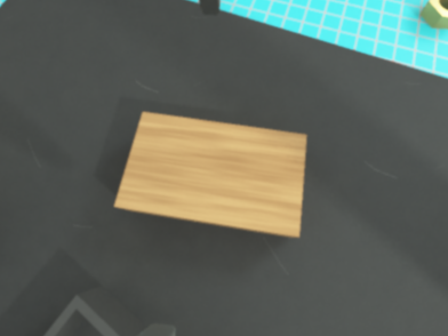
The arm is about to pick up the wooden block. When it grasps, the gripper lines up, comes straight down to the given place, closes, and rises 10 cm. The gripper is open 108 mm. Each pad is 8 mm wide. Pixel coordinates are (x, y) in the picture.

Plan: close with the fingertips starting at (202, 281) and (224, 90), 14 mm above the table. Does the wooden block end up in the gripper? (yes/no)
yes
